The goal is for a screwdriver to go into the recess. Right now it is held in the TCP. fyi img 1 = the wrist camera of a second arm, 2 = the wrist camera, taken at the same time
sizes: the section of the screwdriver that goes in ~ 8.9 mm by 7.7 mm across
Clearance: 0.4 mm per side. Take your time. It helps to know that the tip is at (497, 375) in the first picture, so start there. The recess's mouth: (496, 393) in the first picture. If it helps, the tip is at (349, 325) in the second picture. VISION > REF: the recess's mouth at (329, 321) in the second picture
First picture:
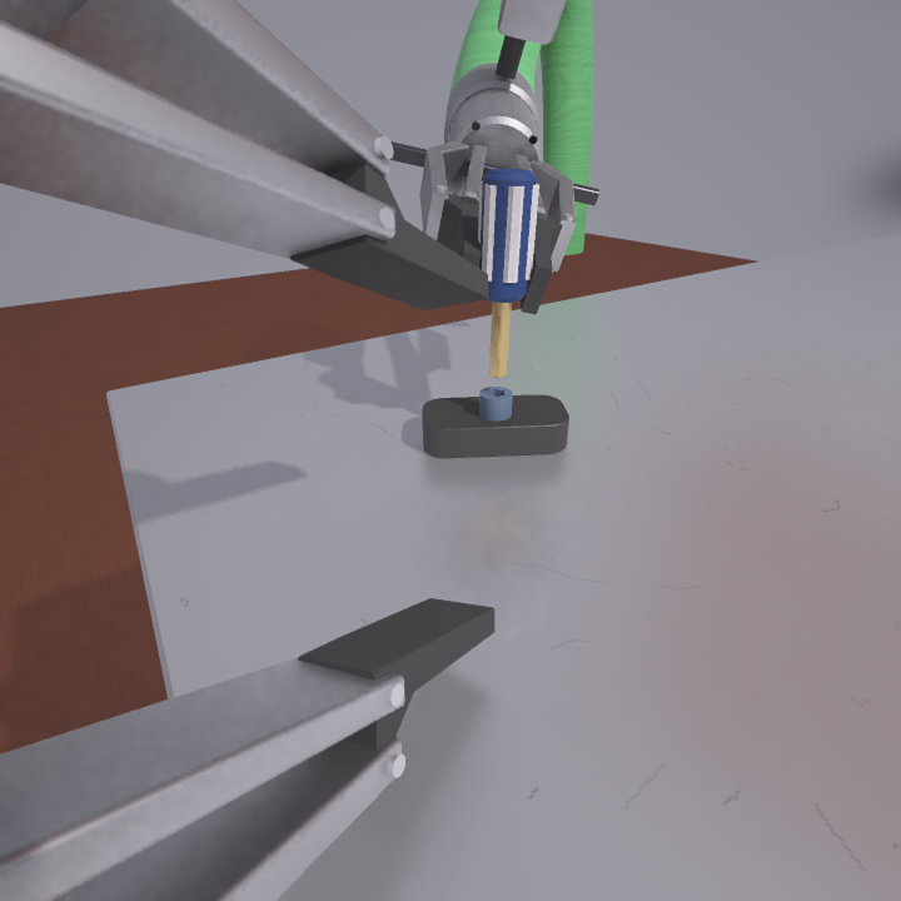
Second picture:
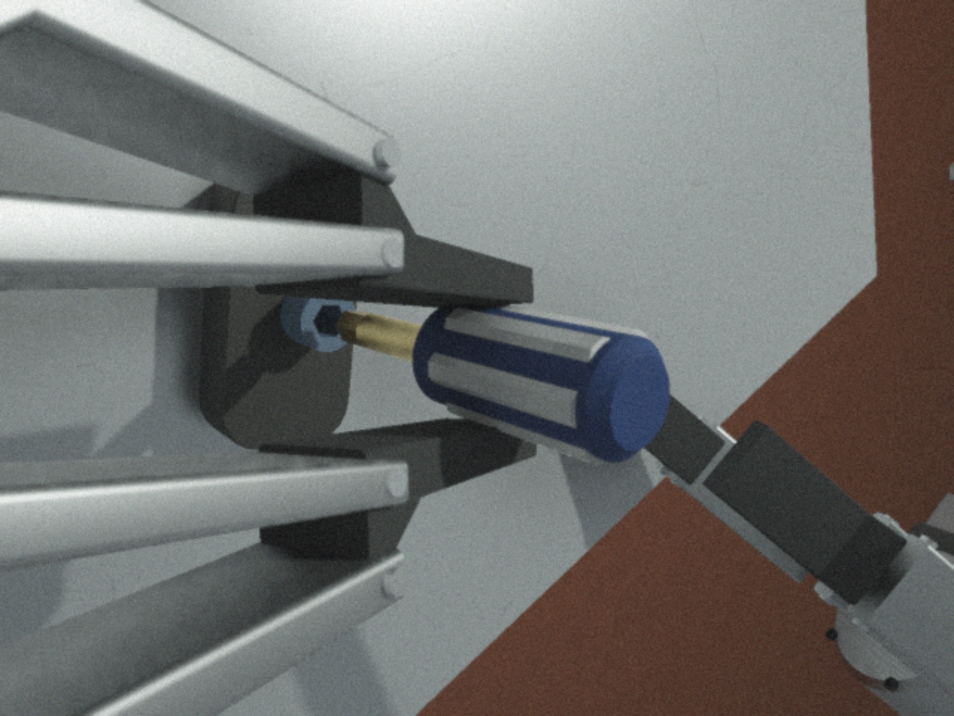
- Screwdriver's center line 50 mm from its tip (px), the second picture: (479, 360)
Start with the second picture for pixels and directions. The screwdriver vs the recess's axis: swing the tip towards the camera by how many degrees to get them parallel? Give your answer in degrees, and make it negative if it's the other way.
-1
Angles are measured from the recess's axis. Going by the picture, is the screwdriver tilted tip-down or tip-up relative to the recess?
tip-down
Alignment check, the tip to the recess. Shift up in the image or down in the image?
Down
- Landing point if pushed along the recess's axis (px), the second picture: (330, 319)
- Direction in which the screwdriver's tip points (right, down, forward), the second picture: [-0.66, -0.18, 0.73]
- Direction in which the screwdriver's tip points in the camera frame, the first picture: [-0.01, 0.86, 0.52]
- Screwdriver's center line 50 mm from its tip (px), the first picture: (503, 272)
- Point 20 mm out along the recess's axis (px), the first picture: (496, 355)
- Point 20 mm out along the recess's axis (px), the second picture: (369, 335)
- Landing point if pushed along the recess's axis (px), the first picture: (497, 393)
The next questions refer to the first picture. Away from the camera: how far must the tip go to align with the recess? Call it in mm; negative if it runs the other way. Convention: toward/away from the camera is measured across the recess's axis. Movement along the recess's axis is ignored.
0
